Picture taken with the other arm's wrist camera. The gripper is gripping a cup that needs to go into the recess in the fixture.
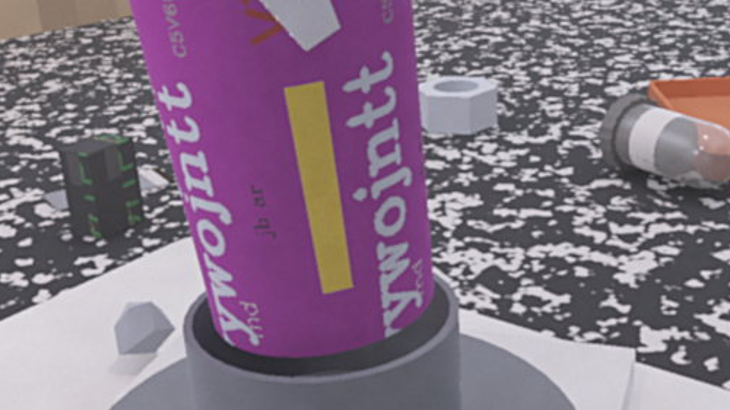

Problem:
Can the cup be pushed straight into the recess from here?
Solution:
Not yet. Swing the cup's rear end 4° to the right, pivoting on its bottom. Then slide it straight in.
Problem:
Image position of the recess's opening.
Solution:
(321, 309)
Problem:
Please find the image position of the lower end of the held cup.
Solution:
(324, 297)
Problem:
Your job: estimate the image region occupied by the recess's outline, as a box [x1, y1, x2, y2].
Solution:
[192, 255, 449, 377]
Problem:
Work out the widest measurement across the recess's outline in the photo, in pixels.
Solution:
258
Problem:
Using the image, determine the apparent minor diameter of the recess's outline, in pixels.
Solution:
120
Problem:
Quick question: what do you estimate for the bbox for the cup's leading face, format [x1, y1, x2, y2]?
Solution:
[214, 248, 433, 357]
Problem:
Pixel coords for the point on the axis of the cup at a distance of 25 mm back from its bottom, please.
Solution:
(307, 201)
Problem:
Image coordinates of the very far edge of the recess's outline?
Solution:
(317, 256)
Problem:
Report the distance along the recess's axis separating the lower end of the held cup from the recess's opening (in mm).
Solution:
3.0
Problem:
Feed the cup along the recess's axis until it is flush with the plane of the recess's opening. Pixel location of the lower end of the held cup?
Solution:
(324, 308)
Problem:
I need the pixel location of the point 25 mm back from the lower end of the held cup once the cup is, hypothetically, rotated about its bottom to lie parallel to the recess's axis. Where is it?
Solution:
(316, 200)
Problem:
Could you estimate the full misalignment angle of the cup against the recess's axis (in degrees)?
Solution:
4
